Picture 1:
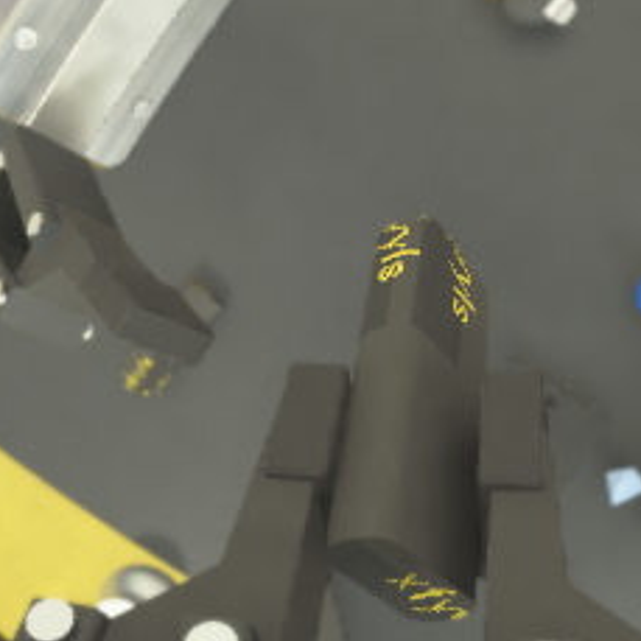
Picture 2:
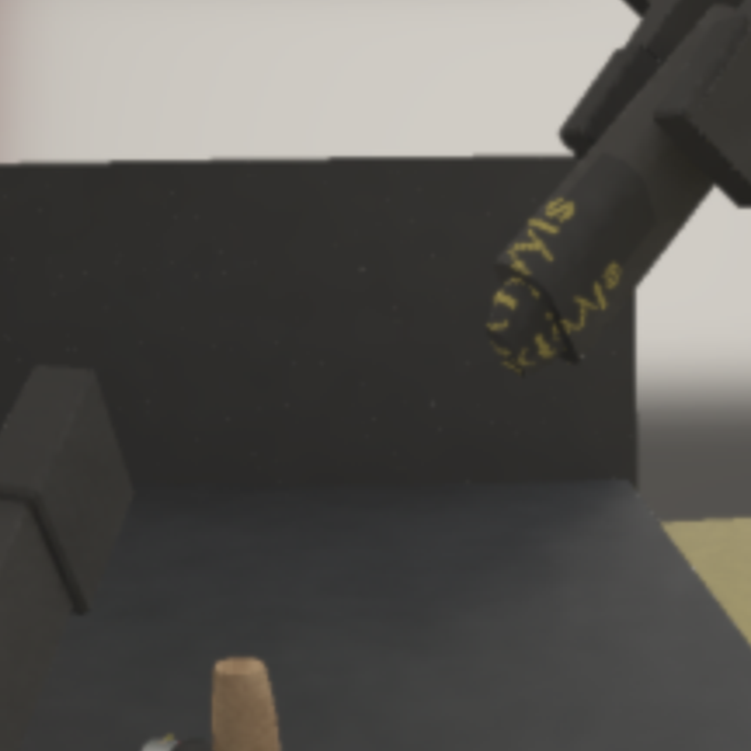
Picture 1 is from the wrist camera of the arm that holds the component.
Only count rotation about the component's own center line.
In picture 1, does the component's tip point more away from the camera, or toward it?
Away

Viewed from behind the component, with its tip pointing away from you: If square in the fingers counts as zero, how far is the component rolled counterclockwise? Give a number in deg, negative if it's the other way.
32

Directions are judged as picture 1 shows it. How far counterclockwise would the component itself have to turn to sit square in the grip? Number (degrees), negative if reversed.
-32

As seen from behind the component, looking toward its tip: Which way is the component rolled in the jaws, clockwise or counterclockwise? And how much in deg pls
Counterclockwise, 32°

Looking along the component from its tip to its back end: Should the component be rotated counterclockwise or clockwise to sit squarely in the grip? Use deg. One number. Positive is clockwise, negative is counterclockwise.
-32
